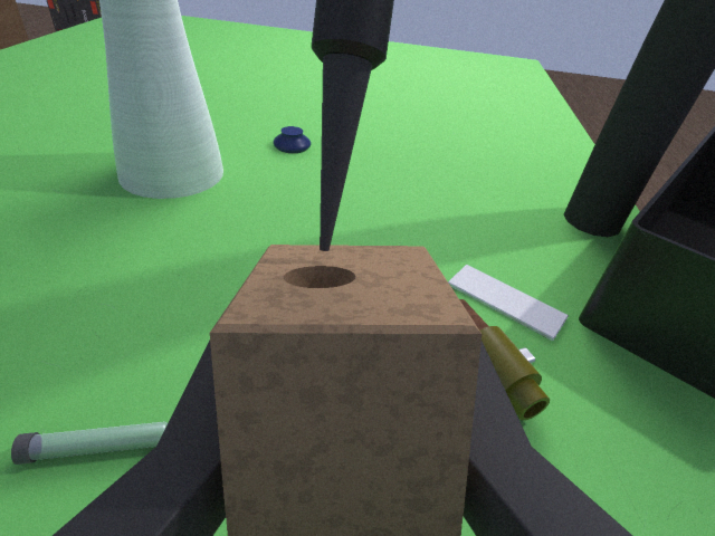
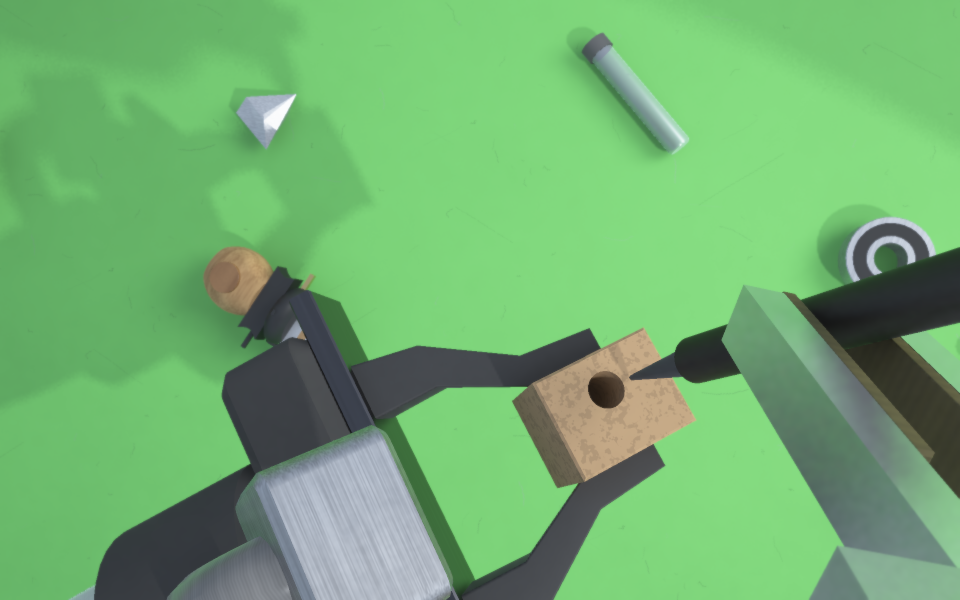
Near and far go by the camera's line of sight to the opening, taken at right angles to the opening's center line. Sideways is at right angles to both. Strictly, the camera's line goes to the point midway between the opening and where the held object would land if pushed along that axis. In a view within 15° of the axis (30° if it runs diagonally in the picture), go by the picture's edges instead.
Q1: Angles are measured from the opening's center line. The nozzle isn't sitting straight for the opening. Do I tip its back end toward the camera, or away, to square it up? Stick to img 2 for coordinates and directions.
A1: Toward
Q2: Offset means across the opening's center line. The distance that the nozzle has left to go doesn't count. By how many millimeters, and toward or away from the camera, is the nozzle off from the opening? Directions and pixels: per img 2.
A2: 6 mm away from the camera.
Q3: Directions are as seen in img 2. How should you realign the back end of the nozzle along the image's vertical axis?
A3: Tilt it up
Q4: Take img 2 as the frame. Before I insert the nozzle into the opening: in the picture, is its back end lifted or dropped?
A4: Dropped
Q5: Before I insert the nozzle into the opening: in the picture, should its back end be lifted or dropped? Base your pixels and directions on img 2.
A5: Lifted
